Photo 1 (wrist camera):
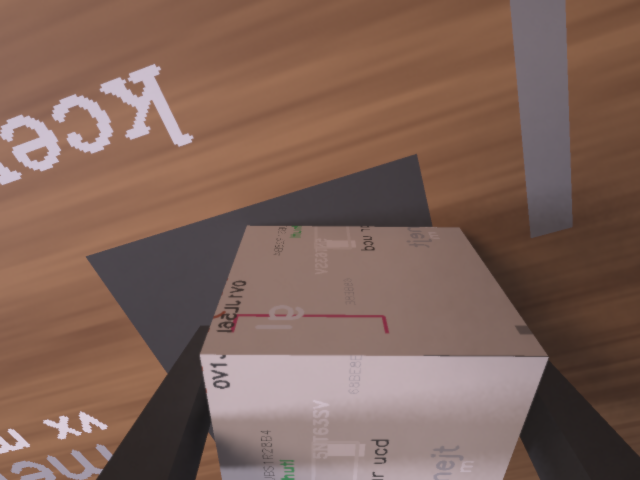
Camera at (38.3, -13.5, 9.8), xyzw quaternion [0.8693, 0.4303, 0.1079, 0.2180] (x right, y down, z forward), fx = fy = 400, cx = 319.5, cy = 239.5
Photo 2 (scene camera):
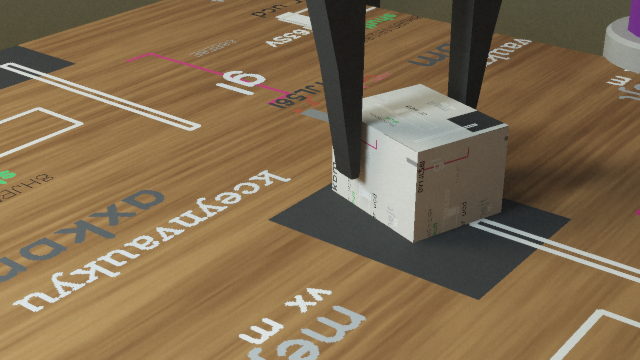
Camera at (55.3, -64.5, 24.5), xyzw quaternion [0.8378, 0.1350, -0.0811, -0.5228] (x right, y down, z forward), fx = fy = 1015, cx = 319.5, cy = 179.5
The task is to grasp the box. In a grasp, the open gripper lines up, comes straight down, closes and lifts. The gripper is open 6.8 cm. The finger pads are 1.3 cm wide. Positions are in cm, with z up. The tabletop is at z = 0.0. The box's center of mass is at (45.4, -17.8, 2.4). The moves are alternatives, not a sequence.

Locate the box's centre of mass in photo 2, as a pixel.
(417, 158)

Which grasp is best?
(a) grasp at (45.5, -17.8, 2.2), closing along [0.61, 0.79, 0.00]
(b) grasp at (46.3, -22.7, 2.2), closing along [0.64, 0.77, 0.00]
(a)

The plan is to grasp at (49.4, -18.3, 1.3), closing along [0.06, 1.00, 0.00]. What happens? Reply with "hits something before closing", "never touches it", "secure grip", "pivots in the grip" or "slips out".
slips out

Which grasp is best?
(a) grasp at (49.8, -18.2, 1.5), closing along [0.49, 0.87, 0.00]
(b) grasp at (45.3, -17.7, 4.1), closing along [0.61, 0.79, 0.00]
(b)

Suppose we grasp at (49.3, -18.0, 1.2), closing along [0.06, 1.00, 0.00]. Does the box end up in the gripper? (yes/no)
no

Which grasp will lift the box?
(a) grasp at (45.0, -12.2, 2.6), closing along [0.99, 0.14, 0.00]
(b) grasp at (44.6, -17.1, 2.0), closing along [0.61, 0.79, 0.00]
(b)

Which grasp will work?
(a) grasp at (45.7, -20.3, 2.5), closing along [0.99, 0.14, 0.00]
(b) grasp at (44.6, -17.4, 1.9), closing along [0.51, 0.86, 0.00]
(b)
